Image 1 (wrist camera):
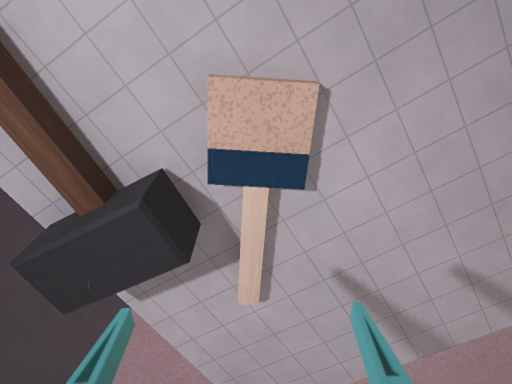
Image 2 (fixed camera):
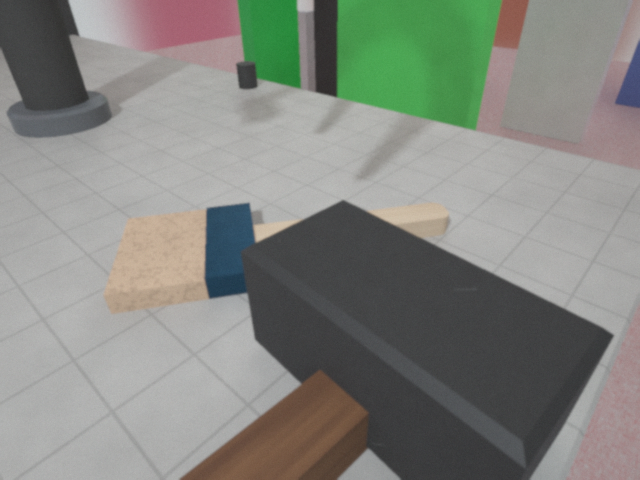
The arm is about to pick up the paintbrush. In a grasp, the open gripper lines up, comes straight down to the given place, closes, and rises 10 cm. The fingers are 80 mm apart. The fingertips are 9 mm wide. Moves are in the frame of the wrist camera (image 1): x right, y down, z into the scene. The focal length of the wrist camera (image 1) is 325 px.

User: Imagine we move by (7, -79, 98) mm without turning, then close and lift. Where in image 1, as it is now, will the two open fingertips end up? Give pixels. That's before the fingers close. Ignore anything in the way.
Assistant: (198, 142) and (318, 137)

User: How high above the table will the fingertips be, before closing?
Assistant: 7 mm

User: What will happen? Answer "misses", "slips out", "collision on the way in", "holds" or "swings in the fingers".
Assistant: holds

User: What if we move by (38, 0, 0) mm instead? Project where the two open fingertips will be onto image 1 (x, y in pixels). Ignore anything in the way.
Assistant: (235, 316) and (455, 310)

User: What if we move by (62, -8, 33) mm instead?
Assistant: (290, 272) and (463, 267)
